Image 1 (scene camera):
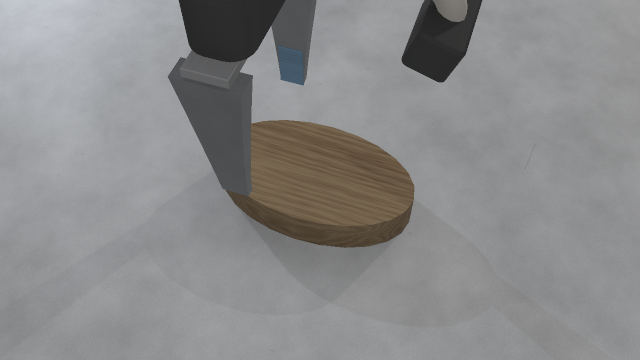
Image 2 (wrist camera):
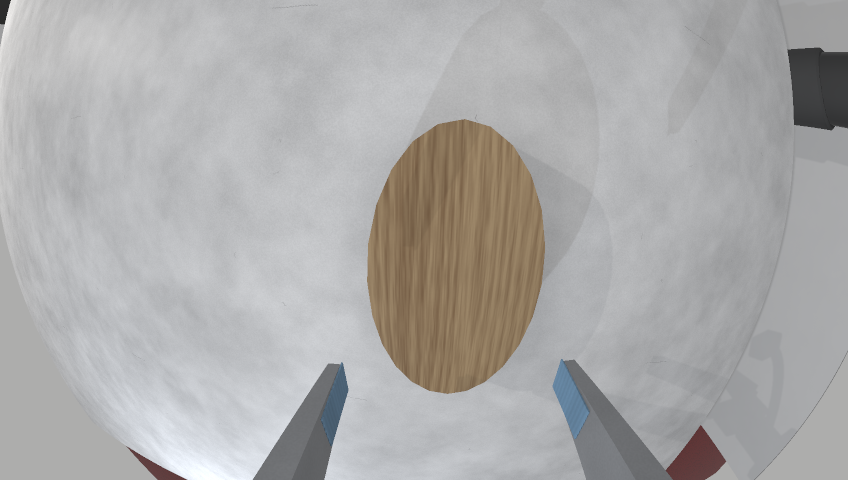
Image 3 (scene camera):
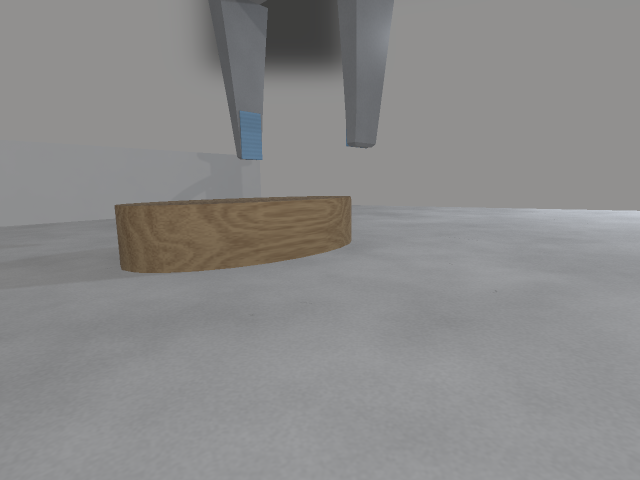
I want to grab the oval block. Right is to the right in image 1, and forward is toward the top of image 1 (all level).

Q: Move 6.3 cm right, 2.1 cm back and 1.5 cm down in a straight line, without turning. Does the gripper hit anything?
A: No
